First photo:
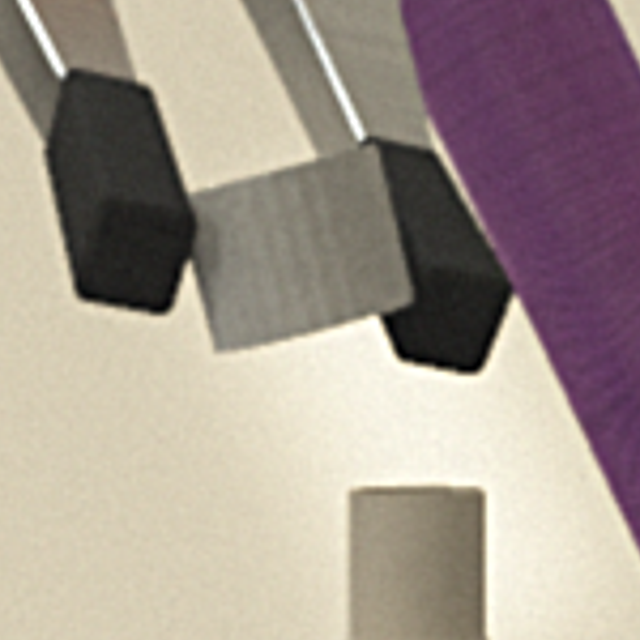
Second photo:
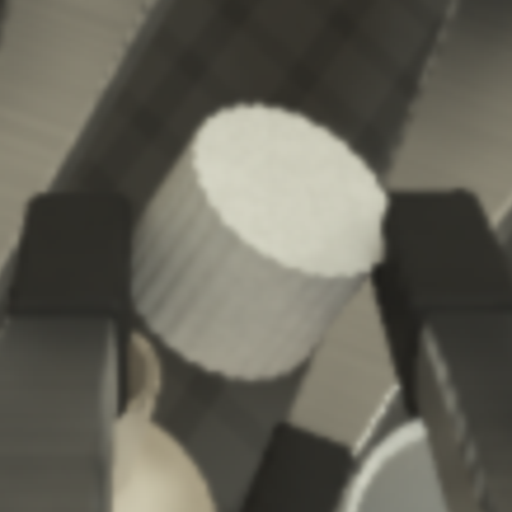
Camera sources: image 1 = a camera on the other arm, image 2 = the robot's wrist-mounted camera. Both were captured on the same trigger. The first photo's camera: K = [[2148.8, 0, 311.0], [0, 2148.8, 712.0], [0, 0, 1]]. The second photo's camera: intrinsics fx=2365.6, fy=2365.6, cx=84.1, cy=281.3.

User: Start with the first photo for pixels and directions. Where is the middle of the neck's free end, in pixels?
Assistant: (416, 489)
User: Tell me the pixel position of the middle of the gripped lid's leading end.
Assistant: (313, 325)
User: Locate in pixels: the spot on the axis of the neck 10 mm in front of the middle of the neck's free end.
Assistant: (416, 349)
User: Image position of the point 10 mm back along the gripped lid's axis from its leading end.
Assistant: (278, 187)
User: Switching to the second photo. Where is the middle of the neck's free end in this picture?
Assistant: (92, 365)
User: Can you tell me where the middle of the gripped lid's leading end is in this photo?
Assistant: (218, 293)
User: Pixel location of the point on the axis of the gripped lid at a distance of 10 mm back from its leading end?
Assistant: (285, 201)
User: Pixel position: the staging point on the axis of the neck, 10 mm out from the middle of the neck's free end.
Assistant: (115, 274)
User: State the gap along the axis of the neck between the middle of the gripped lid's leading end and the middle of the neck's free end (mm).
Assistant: 12 mm
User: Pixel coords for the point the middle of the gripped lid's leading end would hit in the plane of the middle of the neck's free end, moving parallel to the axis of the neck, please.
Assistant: (187, 400)
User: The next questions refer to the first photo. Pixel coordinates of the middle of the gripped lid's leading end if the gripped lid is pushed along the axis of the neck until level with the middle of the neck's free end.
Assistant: (315, 490)
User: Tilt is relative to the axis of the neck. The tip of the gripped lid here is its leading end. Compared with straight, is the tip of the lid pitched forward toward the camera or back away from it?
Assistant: The tip is pitched back away from the camera.
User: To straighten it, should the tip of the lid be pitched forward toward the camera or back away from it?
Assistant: The tip should be pitched forward toward the camera.
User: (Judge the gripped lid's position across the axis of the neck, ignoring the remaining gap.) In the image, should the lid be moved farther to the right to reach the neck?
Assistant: Yes
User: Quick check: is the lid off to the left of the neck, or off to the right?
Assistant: It's off to the left.
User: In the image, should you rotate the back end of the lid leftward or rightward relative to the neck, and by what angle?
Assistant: Rightward, 14°
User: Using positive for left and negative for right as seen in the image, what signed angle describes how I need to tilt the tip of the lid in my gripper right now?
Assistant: 14°
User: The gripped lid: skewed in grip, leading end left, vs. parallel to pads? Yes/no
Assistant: no
